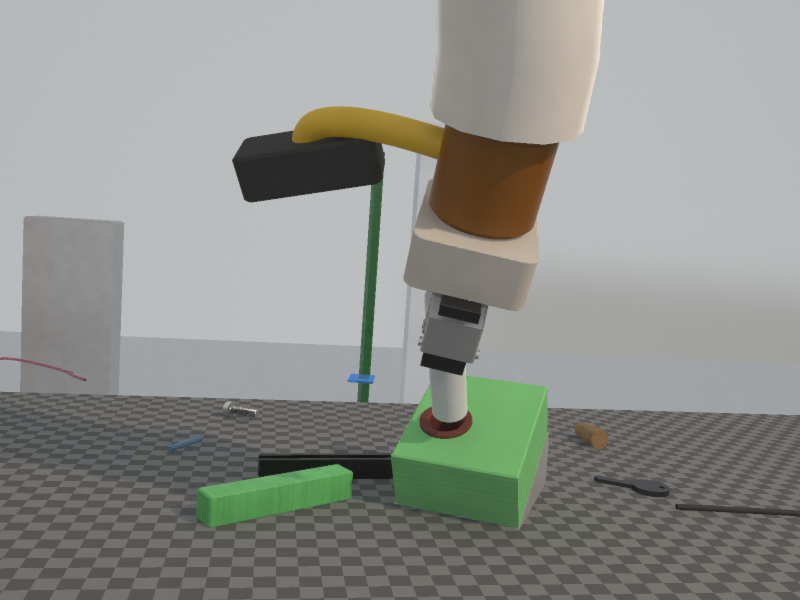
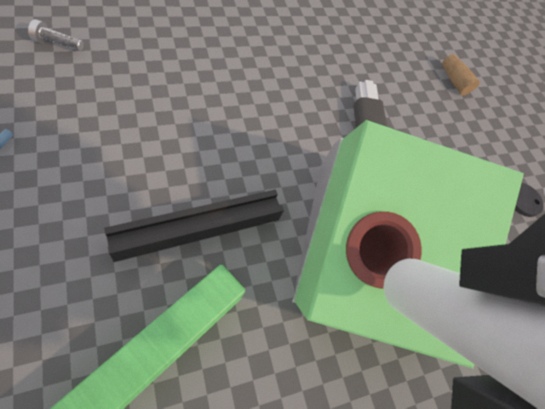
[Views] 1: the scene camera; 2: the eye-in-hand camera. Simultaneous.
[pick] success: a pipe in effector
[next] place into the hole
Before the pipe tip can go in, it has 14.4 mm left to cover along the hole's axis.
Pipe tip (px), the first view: (449, 410)
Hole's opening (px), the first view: (445, 418)
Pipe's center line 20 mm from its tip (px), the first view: (448, 381)
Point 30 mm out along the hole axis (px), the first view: (442, 374)
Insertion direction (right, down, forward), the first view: [0.08, 0.87, 0.49]
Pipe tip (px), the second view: (410, 286)
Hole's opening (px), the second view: (385, 250)
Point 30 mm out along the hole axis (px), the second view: (424, 257)
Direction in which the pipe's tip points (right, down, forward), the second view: [-0.10, -0.01, 1.00]
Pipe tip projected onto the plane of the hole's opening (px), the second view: (393, 279)
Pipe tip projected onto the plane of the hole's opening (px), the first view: (451, 431)

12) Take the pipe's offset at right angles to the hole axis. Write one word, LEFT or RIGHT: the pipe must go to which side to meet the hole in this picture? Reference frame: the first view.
LEFT

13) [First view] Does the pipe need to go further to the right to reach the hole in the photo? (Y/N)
N

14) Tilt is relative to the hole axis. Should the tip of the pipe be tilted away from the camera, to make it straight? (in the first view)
No

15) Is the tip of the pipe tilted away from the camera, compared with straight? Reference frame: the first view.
Yes

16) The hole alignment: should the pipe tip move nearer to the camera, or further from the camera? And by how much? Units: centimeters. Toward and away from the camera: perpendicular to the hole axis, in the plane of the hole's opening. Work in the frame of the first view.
Further, 1.14 cm

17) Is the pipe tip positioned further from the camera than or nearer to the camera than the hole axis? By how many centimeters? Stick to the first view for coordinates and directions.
Nearer, 1.14 cm

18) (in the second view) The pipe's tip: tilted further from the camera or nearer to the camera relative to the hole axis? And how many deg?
Nearer, 1°

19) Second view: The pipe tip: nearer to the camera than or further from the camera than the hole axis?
Further
